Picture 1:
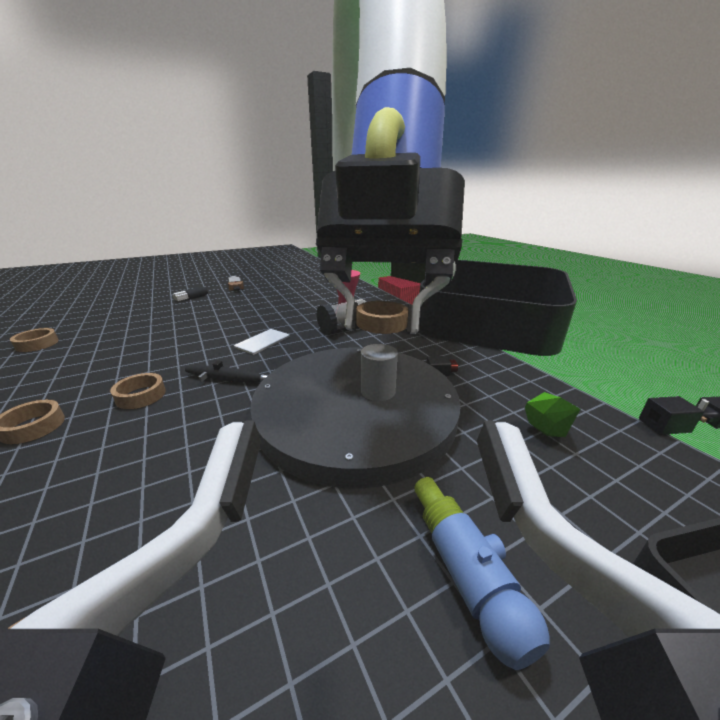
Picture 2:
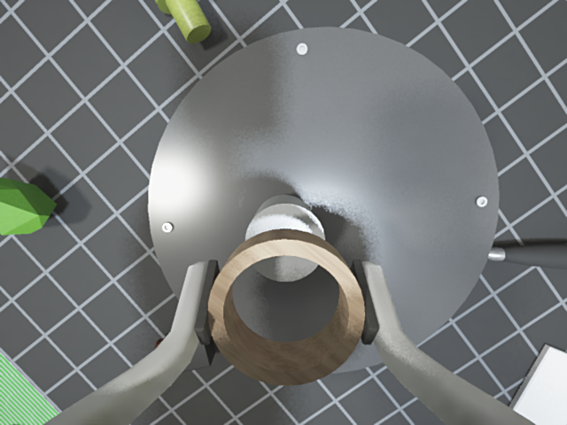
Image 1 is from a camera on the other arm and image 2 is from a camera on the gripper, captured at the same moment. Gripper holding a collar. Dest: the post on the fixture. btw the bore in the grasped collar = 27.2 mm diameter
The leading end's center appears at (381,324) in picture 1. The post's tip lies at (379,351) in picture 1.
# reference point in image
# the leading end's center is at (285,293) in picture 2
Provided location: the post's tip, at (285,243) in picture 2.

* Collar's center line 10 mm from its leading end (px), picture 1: (382,309)
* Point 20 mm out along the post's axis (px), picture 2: (286,264)
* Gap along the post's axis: 16 mm
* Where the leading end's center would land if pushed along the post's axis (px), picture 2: (284,270)
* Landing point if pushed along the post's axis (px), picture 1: (381,346)

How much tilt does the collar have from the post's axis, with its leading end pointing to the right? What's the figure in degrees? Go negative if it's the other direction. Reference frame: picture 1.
-1

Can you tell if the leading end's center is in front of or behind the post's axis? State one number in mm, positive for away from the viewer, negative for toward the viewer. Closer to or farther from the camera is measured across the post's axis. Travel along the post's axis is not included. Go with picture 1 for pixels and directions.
+9

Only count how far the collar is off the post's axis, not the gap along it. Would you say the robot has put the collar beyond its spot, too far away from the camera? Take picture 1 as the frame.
Yes

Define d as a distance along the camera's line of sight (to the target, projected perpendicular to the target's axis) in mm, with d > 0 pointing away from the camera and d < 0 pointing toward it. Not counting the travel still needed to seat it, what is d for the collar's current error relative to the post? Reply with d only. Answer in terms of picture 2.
9

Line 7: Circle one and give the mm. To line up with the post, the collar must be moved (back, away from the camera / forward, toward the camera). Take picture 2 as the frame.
Forward, toward the camera, 9 mm
